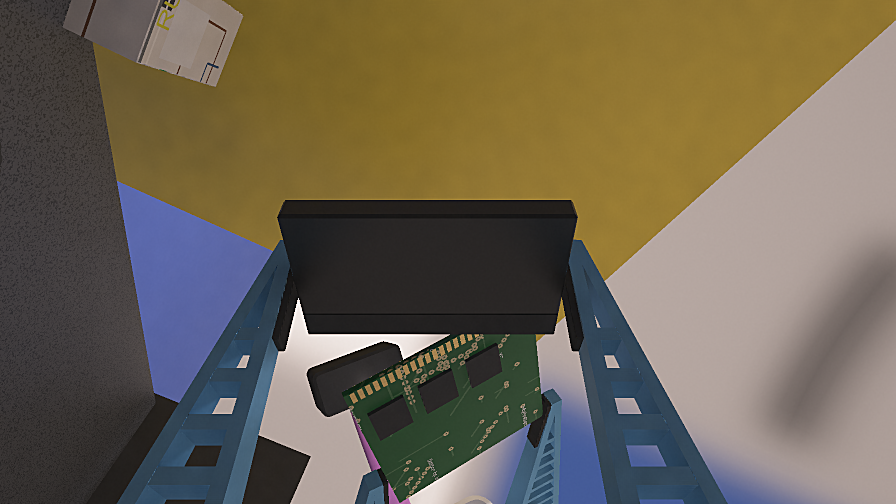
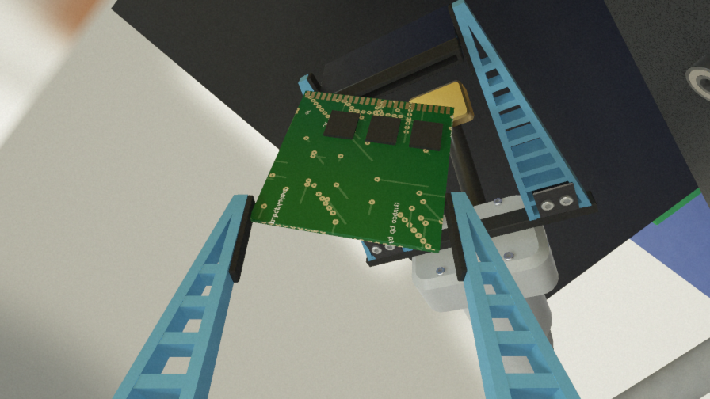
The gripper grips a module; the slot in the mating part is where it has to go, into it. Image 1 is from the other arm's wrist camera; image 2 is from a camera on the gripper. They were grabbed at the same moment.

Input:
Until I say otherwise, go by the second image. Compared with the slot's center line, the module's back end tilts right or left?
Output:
Left
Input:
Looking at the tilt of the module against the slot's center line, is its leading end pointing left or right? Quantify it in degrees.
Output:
Right, 9°
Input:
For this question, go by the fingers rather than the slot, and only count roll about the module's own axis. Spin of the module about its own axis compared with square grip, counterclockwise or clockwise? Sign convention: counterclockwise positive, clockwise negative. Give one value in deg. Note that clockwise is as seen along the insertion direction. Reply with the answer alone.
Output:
1
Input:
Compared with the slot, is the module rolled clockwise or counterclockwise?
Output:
Clockwise
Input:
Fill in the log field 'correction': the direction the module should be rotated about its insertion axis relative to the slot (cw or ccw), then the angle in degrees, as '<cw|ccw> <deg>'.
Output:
ccw 28
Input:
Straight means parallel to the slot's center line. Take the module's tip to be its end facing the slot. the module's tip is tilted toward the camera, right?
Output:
yes
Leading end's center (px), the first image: (441, 341)
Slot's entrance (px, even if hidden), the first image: (431, 326)
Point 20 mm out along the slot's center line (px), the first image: (433, 376)
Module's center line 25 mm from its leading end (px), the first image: (457, 398)
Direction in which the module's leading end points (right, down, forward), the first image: [-0.17, -0.75, -0.64]
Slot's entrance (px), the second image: (385, 88)
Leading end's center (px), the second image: (378, 100)
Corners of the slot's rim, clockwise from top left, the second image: (321, 113), (456, 54), (458, 60), (324, 118)
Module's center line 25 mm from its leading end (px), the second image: (364, 150)
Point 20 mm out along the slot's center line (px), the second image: (384, 123)
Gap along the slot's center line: 6.8 mm
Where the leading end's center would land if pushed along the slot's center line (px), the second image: (378, 89)
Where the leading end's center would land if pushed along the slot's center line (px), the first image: (441, 323)
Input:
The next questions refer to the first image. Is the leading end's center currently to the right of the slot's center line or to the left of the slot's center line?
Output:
Right
